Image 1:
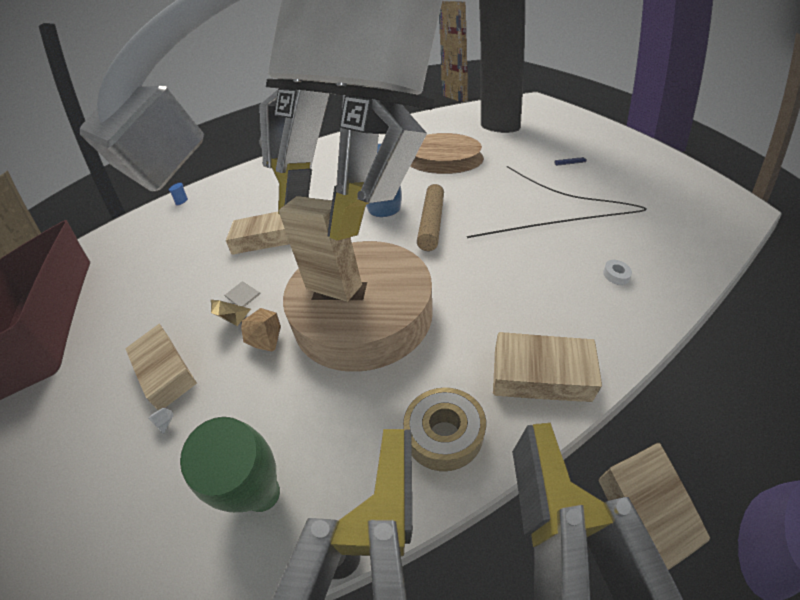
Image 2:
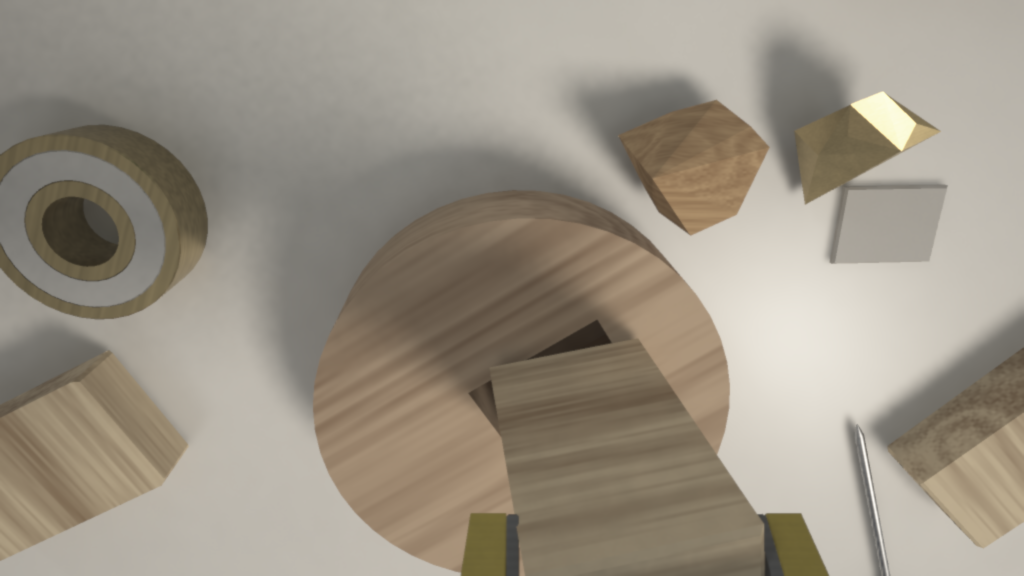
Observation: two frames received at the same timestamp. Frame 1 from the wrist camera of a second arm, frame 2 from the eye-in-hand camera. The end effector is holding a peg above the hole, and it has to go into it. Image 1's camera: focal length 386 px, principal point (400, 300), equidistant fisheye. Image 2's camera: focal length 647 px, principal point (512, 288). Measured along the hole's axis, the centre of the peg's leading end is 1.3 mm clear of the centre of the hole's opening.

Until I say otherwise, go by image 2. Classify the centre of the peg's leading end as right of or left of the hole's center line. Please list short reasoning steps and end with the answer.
Tip at (567, 383), hole at (550, 384)
Gap along the axis ≈ 1.3 mm
Pushed straight in, it lands at (567, 380)
Its miss has a component of 17.2 px right
Scale that way ≈ 4.16 px/mm
Offset = 17.2 / 4.16 = 4.1 mm
=> Right

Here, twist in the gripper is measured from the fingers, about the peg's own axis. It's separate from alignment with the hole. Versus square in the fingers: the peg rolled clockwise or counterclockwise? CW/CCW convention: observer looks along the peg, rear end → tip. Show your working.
Across its tip, its midline runs from (499, 396) to (635, 369)
Square in the fingers, that would run from (498, 387) to (635, 379)
So it's rolled about 9° counterclockwise
=> Counterclockwise

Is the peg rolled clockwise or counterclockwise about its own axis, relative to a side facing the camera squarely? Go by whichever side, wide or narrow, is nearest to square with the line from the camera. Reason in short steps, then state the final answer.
Across its tip, its midline runs from (499, 396) to (635, 369)
Square to the camera, that would run from (502, 408) to (633, 358)
So it's rolled about 11° clockwise
=> Clockwise

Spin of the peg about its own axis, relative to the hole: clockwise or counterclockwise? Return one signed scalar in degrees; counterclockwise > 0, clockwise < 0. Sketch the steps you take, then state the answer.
Across its tip, its midline runs from (499, 396) to (635, 369)
Matched to the hole, that would run from (508, 418) to (628, 347)
So it's rolled about 23° clockwise
=> -23
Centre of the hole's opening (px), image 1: (339, 290)
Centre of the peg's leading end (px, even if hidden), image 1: (333, 288)
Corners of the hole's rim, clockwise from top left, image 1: (317, 281), (367, 281), (363, 300), (311, 299)
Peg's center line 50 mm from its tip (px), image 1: (314, 225)
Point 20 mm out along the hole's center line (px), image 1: (333, 267)
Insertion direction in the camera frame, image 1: [0.08, 0.71, 0.70]
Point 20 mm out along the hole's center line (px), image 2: (560, 432)
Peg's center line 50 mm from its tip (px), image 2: (625, 532)
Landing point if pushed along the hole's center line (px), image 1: (334, 289)
